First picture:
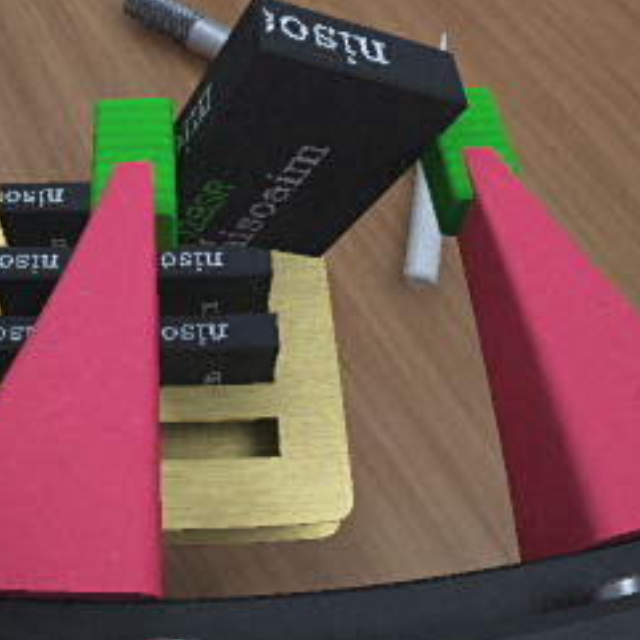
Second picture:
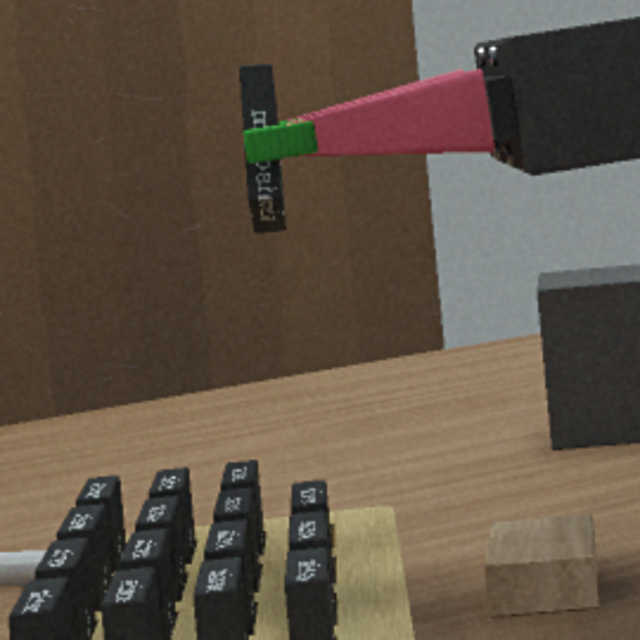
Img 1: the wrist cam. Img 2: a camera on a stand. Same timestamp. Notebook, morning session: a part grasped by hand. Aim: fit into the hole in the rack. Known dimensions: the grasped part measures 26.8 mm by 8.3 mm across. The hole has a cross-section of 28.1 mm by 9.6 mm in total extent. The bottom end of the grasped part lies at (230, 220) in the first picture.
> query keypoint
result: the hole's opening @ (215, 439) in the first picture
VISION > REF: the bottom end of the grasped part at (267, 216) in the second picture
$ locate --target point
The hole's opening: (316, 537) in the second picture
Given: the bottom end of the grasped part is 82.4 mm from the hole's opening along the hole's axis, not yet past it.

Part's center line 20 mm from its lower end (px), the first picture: (298, 136)
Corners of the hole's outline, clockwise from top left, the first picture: (150, 420), (277, 416), (281, 456), (151, 461)
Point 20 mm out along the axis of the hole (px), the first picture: (218, 408)
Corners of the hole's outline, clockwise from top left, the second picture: (298, 527), (335, 523), (335, 547), (297, 552)
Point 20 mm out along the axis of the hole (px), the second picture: (309, 459)
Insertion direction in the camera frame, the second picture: [0.09, 1.00, 0.01]
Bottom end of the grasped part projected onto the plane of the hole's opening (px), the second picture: (298, 539)
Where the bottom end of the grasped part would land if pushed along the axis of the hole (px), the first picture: (213, 420)
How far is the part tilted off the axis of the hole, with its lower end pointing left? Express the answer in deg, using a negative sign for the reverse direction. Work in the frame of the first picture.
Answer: 22
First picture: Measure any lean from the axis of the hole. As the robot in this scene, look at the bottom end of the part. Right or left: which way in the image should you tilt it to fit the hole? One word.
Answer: right
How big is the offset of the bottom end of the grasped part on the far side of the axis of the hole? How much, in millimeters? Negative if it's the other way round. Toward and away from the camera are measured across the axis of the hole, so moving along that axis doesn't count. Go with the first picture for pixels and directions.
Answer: 4.5
